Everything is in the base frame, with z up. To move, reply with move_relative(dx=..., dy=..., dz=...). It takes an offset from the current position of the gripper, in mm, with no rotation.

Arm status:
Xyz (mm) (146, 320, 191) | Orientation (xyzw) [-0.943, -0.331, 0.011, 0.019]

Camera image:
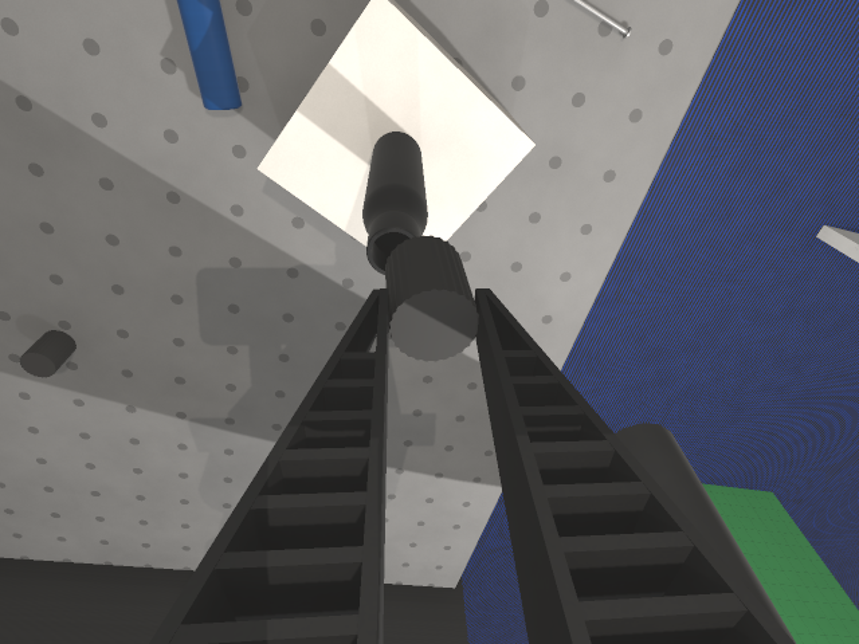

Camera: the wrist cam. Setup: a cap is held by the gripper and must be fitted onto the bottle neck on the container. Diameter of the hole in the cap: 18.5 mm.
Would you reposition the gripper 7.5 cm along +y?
move_relative(dx=0, dy=75, dz=0)
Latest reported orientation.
[-0.943, -0.331, 0.011, 0.019]
